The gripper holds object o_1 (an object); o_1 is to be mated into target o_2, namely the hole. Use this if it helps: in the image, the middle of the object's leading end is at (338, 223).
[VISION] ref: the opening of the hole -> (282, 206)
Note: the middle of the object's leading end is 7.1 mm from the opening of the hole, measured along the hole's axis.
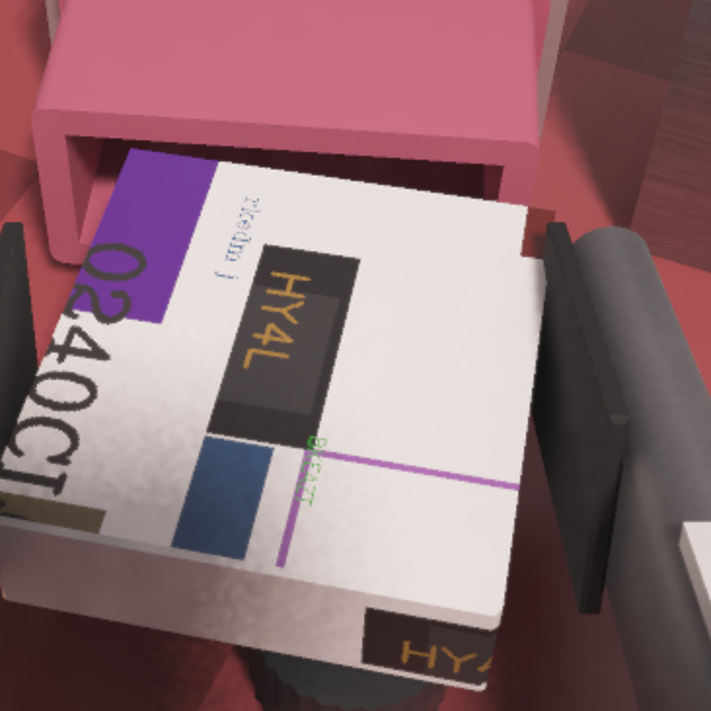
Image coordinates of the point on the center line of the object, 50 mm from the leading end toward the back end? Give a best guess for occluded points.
(236, 602)

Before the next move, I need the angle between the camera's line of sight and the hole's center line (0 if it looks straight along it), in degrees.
44.7°

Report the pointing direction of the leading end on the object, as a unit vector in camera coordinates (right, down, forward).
[0.21, -0.74, 0.64]

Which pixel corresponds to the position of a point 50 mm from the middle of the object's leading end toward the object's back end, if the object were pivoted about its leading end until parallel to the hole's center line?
(305, 611)

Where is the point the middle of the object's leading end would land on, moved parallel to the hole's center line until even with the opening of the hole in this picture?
(341, 180)

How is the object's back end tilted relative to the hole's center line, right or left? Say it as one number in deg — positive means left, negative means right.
7.3

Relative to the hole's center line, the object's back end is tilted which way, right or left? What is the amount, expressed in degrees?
left, 7.3°

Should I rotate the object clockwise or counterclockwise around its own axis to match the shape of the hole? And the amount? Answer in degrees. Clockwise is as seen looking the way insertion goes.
clockwise, 1.0°

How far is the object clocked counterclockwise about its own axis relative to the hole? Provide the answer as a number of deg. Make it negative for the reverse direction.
1.0

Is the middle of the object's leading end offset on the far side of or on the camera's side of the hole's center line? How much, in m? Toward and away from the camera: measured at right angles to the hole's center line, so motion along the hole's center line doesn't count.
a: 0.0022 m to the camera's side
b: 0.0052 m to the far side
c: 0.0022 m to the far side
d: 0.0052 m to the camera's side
d

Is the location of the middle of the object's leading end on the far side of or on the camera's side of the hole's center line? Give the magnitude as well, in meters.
camera's side, 0.0052 m
